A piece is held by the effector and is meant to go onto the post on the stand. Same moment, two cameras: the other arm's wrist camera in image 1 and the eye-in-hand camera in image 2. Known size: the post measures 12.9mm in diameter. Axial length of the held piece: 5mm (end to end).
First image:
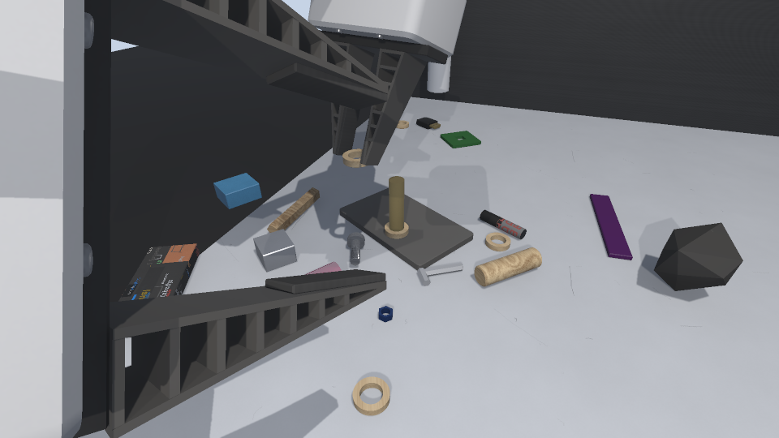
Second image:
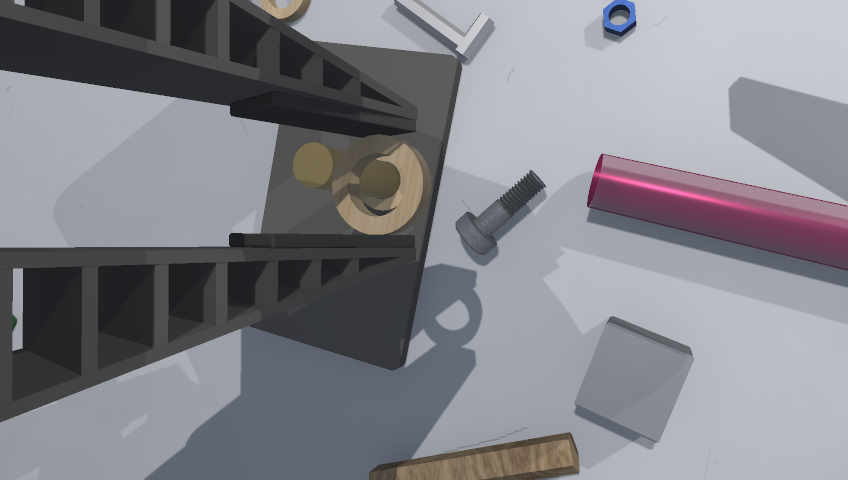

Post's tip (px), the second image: (312, 165)
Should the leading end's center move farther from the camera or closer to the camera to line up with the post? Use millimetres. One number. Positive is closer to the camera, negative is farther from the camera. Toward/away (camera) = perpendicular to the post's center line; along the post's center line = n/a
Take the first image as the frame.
-21.0
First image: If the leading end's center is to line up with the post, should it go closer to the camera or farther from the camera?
Farther
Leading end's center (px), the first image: (357, 161)
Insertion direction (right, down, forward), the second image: [0.36, 0.00, 0.93]
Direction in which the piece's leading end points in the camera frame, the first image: [0.01, 0.83, 0.56]
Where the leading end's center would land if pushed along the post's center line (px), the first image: (359, 193)
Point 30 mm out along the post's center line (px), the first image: (396, 145)
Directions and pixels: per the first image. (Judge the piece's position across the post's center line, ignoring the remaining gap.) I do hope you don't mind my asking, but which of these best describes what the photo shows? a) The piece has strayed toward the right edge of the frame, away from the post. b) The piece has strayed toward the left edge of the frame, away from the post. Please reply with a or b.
b
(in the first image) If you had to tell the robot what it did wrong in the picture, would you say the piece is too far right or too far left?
I'd say it's too far left.
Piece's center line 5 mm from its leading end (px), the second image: (376, 184)
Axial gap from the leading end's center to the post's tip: 26.9 mm
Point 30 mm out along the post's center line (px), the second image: (244, 150)
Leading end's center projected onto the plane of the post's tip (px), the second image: (429, 194)
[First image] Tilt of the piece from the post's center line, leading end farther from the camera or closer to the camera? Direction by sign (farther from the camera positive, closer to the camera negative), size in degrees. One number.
0
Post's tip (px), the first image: (396, 179)
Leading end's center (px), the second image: (386, 186)
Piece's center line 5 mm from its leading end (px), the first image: (357, 155)
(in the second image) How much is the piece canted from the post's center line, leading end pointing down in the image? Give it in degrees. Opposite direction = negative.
0
